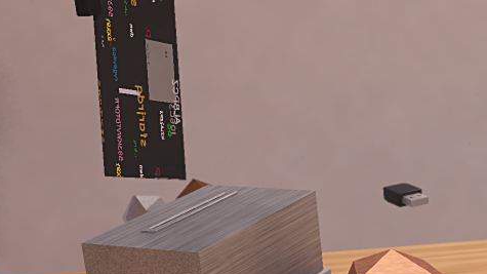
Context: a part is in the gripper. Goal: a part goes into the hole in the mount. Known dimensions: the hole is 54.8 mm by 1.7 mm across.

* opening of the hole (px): (191, 209)
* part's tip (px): (147, 178)
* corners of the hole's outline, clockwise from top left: (151, 227), (224, 192), (227, 192), (154, 227)
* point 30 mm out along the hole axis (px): (181, 139)
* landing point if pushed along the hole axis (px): (153, 222)
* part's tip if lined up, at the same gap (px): (185, 166)
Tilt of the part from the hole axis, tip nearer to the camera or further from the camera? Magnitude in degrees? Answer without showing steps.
17° nearer
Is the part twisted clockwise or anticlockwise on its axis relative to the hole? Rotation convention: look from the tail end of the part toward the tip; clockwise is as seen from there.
anticlockwise
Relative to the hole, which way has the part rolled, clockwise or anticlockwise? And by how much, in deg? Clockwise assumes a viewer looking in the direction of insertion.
3° anticlockwise
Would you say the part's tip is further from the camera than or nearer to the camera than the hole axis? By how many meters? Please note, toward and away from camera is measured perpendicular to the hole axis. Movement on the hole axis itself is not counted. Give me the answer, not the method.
0.0138 m nearer
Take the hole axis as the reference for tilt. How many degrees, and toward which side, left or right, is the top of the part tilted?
4 degrees, right
